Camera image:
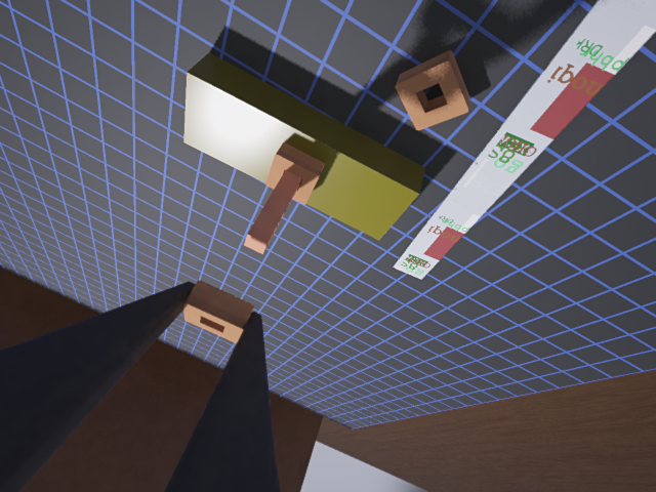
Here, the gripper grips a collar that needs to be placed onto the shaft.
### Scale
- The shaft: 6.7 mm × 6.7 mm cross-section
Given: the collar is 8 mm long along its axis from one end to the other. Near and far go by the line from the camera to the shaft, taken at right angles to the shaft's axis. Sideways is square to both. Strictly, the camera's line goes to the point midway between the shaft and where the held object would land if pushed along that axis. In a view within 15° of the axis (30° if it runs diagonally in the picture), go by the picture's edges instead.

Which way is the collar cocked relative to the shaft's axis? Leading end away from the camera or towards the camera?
towards
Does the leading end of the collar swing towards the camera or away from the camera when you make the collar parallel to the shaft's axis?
away
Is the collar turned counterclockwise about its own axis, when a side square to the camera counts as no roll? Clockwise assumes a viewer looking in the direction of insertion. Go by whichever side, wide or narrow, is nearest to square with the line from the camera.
yes
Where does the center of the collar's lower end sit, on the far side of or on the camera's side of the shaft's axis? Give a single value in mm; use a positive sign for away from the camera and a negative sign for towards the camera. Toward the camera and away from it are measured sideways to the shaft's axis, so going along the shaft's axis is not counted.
4.9
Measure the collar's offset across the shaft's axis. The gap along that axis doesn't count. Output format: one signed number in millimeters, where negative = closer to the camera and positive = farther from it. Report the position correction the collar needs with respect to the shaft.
-4.9
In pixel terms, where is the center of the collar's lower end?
(224, 301)
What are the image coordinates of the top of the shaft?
(255, 244)
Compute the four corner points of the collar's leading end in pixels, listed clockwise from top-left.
(198, 278), (255, 305), (247, 321), (197, 298)
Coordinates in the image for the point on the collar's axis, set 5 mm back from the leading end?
(216, 316)
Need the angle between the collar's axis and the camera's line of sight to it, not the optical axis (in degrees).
72
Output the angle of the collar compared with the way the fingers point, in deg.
44
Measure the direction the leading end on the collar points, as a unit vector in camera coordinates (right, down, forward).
[0.32, -0.78, 0.53]
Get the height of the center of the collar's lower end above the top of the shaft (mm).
19.7
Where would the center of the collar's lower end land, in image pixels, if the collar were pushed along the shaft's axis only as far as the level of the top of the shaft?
(252, 252)
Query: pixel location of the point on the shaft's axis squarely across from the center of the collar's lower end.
(226, 295)
